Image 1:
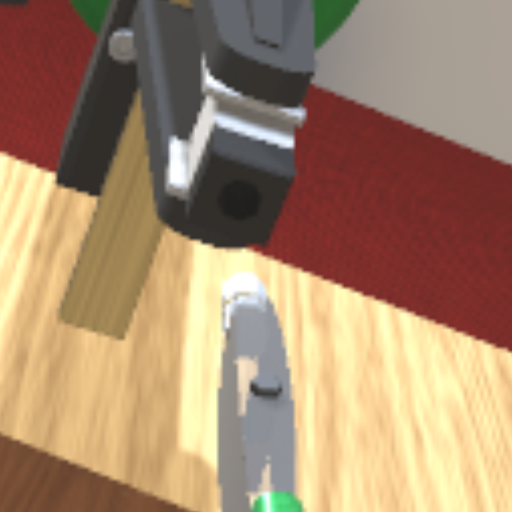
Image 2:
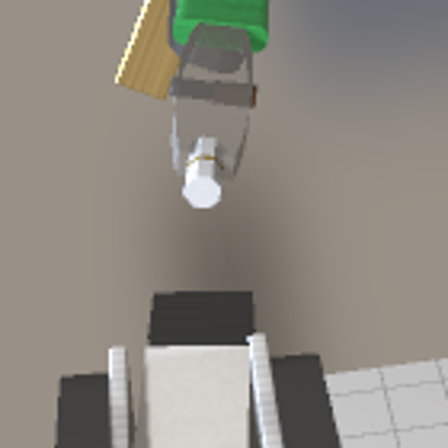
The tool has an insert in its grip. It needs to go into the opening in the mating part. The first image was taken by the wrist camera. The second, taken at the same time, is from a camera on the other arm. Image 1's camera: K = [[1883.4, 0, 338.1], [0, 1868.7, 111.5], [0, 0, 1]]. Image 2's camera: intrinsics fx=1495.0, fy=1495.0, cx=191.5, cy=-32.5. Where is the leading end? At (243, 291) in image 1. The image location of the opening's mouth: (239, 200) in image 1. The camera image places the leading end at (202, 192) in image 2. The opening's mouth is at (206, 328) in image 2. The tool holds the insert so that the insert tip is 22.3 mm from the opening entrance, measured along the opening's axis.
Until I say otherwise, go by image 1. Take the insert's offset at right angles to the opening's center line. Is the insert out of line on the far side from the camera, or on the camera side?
On the camera side, 1.4 mm.
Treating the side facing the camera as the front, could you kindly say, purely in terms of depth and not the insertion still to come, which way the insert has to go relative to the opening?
Toward the back
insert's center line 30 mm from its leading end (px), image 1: (258, 483)
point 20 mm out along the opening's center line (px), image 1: (237, 292)
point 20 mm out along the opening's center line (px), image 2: (215, 204)
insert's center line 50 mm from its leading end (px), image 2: (223, 3)
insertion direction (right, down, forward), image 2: [-0.06, 0.42, -0.91]
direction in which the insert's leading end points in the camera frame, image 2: [-0.06, 0.37, -0.93]
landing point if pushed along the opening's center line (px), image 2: (190, 329)
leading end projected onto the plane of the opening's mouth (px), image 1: (244, 187)
